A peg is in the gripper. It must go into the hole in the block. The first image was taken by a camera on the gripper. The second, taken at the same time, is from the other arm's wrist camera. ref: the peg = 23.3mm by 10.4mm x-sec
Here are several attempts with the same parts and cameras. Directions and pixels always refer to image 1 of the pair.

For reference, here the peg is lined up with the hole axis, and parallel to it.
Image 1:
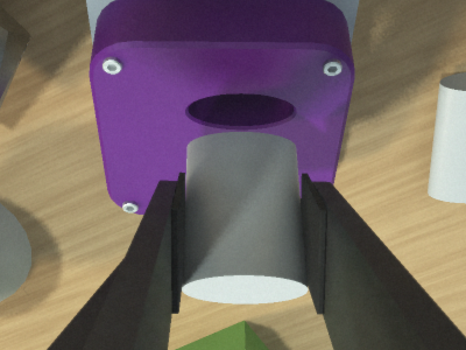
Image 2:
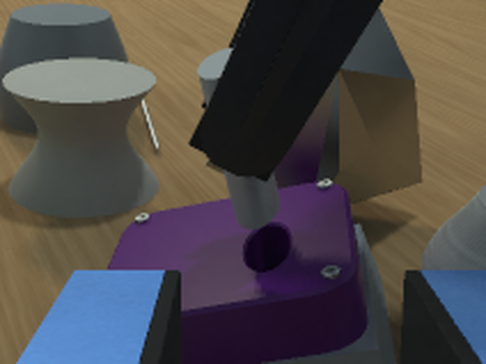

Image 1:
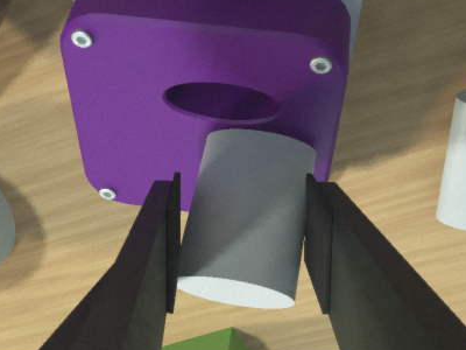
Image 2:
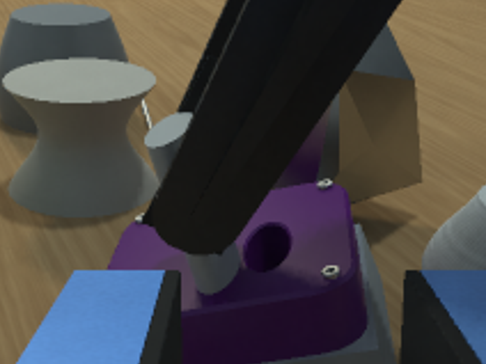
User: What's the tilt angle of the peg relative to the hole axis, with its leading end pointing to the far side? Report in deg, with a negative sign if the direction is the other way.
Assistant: -4

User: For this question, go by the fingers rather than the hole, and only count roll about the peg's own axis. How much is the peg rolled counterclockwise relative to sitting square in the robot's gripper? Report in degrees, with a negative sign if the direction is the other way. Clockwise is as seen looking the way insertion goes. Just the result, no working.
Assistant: 1

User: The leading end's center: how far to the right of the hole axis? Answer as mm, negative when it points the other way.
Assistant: 9.5

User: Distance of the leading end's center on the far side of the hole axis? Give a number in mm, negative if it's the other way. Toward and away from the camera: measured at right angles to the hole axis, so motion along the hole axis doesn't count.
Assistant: 10.2
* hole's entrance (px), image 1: (222, 103)
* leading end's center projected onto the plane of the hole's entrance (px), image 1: (261, 143)

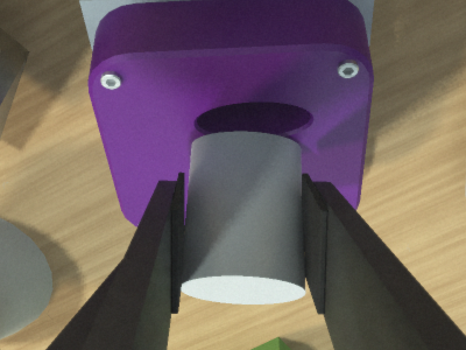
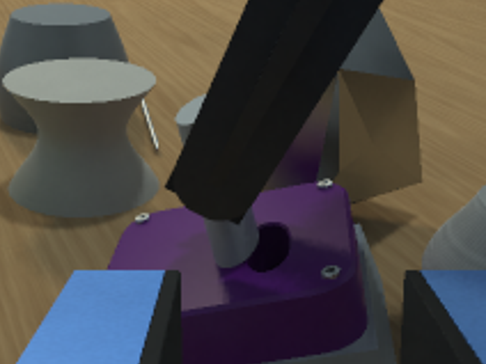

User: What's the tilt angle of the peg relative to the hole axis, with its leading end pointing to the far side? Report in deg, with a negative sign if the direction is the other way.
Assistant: 0

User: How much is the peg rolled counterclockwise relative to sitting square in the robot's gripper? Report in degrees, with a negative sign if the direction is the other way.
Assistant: 0

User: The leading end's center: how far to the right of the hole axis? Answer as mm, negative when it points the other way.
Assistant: -1.7

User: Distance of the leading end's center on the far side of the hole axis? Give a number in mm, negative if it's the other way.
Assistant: 7.3
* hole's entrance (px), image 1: (253, 121)
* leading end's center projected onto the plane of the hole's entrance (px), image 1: (246, 145)
